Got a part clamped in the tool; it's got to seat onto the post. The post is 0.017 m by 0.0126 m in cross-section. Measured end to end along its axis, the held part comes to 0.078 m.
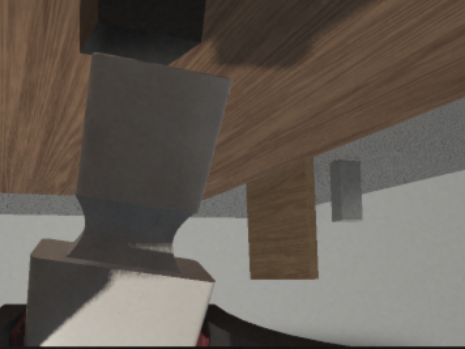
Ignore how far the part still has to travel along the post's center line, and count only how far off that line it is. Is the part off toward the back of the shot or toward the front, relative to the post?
Toward the back
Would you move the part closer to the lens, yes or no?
Yes
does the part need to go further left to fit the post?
yes
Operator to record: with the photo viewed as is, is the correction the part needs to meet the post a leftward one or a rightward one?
Leftward
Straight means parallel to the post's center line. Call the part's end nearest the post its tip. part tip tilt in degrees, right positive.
7
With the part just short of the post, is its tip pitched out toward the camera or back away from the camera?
Out toward the camera
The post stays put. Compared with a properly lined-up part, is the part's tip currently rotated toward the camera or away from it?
The tip is rotated 3° toward the camera.
